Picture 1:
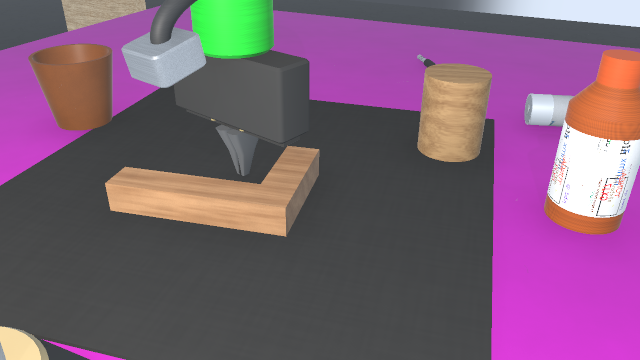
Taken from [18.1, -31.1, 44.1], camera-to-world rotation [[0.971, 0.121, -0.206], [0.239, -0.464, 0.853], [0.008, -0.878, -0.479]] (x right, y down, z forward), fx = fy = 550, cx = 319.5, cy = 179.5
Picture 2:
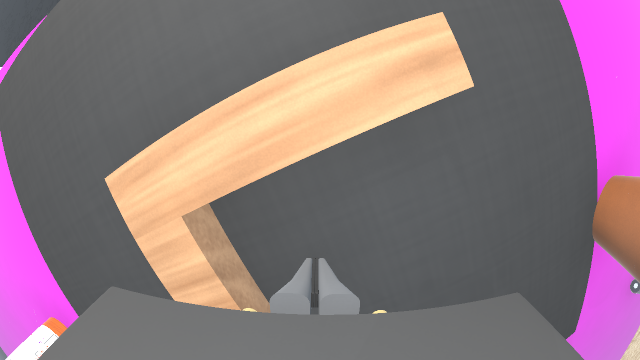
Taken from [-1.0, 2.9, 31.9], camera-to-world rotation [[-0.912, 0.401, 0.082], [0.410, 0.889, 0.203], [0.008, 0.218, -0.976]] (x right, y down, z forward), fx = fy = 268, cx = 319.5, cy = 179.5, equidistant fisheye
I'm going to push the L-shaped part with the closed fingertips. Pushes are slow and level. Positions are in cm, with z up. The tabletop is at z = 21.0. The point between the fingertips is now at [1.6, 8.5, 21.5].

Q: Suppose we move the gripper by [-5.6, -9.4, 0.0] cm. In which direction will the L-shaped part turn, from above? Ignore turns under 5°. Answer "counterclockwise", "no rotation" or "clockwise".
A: counterclockwise

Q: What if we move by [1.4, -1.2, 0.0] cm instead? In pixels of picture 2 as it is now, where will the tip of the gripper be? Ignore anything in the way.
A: [276, 253]

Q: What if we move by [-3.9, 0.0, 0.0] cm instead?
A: [396, 230]
